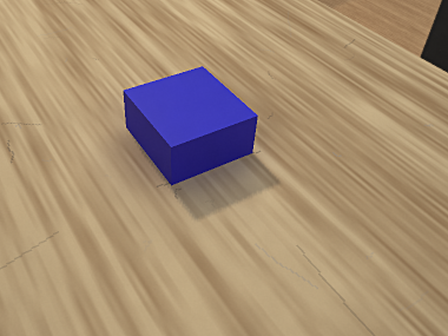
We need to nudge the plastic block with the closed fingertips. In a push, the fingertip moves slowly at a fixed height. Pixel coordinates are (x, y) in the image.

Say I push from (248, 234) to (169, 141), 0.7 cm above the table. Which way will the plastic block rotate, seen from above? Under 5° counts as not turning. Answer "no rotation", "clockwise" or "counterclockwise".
clockwise
